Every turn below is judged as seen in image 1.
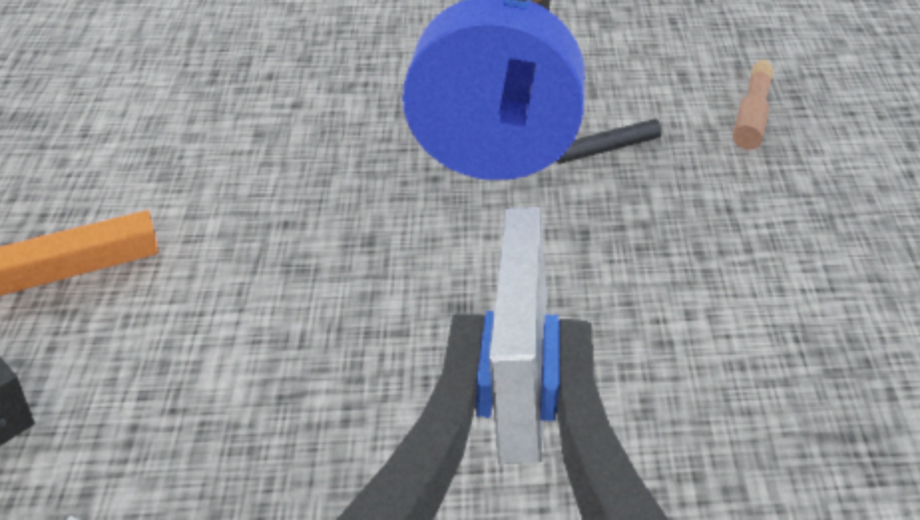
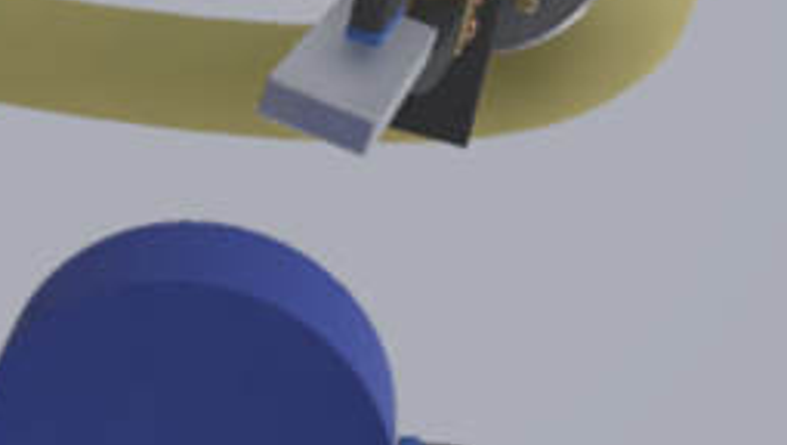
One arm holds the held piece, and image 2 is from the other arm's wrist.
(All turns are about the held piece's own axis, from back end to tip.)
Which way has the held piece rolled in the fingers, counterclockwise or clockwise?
counterclockwise
